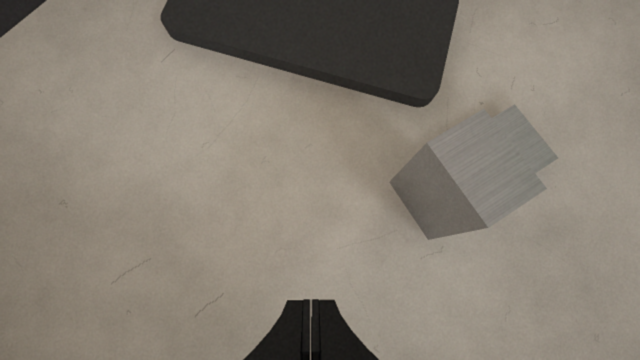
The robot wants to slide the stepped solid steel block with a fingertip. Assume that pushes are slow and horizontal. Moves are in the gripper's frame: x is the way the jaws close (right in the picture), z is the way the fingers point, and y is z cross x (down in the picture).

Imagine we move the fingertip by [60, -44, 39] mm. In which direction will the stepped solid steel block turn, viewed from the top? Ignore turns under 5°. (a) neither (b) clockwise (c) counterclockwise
b

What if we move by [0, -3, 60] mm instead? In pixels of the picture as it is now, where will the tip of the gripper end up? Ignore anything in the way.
[311, 205]

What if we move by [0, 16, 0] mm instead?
[310, 346]

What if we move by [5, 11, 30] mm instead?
[321, 274]

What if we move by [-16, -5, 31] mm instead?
[272, 241]

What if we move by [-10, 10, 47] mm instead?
[290, 244]

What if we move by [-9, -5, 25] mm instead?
[287, 250]
